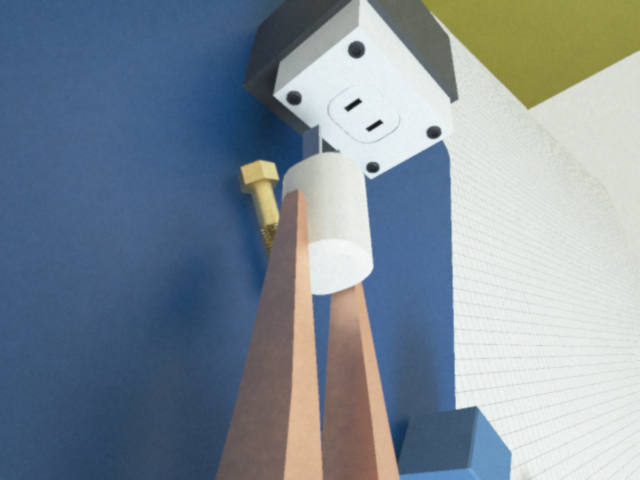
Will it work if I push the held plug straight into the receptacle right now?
No. Tilt the held plug's rear end 5° to the left and 2° away from the viewer, pivoting on its tip. Roll it 10° anticlockwise, as seen from its rear end. Shift the held plug 1.41 cm to the right and 0.61 cm away from the viewer. Then slide it straight in.
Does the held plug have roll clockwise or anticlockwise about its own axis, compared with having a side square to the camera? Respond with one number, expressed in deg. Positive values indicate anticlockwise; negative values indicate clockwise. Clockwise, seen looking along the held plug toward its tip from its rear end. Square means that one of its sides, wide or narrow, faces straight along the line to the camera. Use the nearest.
32
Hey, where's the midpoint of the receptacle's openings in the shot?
(364, 115)
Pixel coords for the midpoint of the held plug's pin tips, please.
(322, 141)
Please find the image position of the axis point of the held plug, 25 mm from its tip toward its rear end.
(324, 194)
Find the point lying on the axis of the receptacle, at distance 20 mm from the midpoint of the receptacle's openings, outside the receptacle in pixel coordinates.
(362, 152)
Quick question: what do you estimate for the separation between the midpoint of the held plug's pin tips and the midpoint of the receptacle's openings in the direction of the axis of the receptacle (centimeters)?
2.21
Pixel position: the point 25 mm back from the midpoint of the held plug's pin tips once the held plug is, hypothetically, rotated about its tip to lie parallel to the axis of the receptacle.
(317, 196)
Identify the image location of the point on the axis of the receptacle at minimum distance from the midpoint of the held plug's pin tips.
(362, 157)
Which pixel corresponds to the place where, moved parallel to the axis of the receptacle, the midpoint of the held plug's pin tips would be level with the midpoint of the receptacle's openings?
(326, 100)
